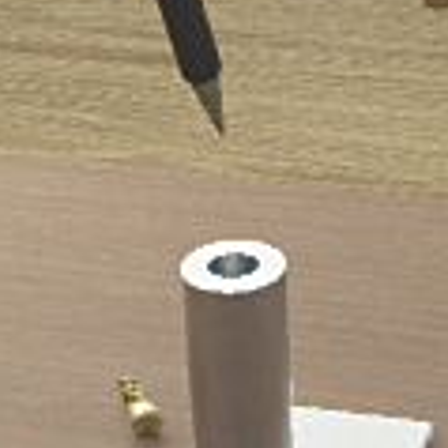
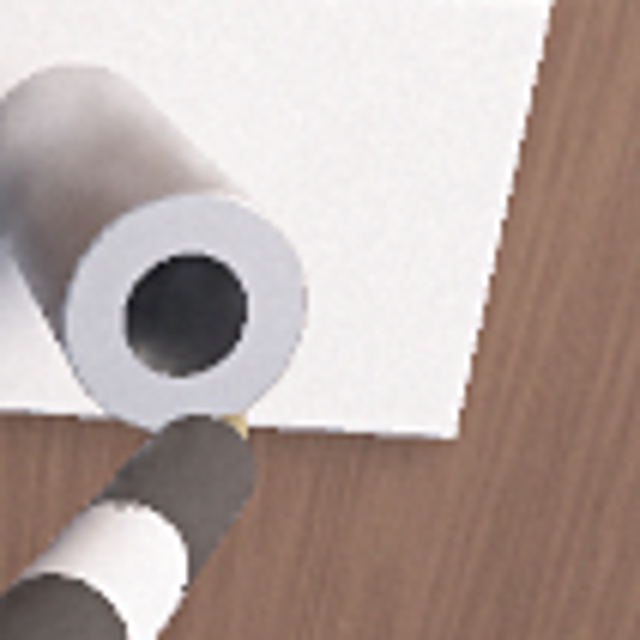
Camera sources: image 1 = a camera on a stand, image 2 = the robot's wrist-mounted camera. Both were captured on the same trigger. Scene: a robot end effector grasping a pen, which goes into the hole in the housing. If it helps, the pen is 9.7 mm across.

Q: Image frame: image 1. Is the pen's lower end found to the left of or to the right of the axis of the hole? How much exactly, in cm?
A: 0.08 cm left
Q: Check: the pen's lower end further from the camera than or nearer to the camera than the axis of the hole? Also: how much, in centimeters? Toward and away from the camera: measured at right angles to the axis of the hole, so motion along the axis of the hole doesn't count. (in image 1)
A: 0.17 cm nearer
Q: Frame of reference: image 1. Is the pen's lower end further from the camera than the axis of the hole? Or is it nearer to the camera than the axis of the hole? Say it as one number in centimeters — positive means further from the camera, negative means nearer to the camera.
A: -0.17
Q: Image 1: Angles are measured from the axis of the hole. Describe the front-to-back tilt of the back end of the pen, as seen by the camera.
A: Leaning toward the camera
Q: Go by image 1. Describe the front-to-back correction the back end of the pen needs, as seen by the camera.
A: Leaning away from the camera
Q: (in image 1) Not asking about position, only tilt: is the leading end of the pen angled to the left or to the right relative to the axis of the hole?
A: Right
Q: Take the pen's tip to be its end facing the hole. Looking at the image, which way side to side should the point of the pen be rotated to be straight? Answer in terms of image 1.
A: Left
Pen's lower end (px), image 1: (222, 135)
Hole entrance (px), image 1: (233, 265)
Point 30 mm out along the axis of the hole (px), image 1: (227, 153)
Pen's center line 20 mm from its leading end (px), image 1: (203, 76)
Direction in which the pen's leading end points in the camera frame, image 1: [0.26, 0.51, 0.82]
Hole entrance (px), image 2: (185, 316)
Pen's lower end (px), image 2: (242, 417)
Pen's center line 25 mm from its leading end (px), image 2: (191, 479)
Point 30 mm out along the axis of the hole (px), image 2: (249, 401)
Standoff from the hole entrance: 3.55 cm
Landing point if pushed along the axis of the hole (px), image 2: (168, 313)
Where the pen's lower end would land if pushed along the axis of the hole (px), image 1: (230, 269)
